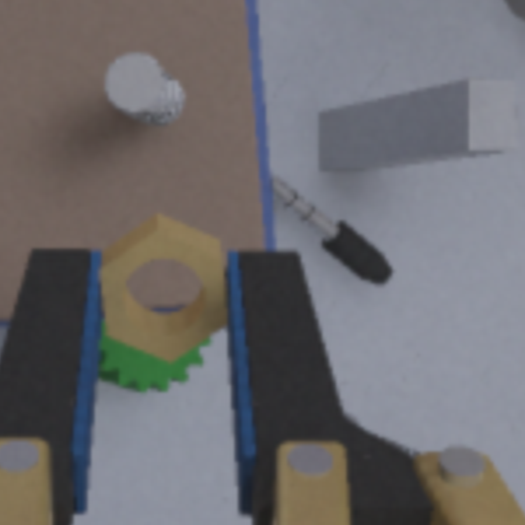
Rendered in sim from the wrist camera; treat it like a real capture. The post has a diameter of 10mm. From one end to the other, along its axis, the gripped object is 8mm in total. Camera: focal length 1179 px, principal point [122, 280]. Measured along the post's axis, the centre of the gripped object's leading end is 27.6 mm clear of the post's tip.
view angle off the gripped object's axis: 19 degrees
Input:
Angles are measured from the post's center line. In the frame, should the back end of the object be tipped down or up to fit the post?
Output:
up
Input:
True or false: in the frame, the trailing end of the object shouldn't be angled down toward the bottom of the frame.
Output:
True
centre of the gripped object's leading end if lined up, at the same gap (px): [106, 62]
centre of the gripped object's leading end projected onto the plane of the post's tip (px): [183, 266]
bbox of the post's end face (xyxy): [104, 52, 163, 113]
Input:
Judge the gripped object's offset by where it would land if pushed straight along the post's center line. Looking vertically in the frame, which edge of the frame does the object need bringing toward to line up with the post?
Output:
The top edge
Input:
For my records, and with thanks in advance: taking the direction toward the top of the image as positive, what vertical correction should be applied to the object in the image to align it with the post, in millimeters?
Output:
+29 mm
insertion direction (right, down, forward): [0.15, -0.06, 0.99]
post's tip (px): [134, 83]
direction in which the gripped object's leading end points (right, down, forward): [0.04, -0.33, 0.94]
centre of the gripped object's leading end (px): [164, 276]
